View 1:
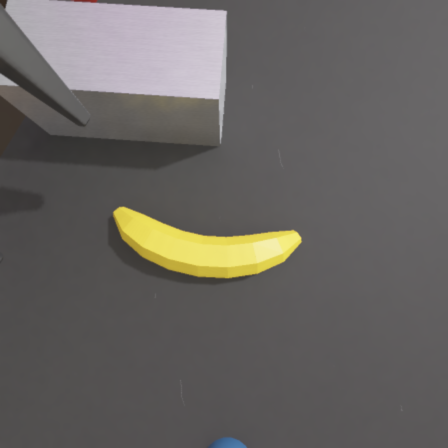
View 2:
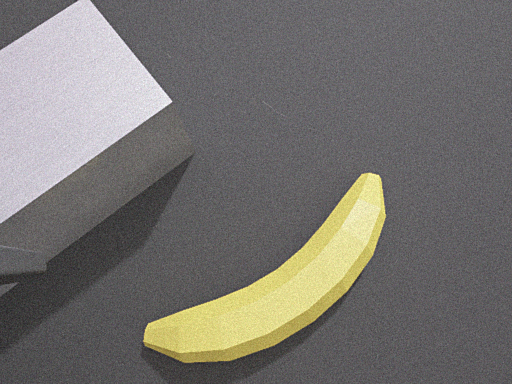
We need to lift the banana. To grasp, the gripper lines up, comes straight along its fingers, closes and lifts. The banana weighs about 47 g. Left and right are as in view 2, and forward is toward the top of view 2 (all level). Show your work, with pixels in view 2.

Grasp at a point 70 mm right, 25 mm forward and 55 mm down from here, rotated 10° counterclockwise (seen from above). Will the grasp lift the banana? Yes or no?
Open fingertips: [249, 229] and [327, 378]
Their height above the table: 12 mm
Way in: clear.
The fingers overlap it by 17 mm from their tips.
Width at the pads: 26 mm
Once gripped, the pads press on it head-on.
Weight: about 47 g
Center of mass: [287, 284]
The pads can hold that.
Answer: Yes
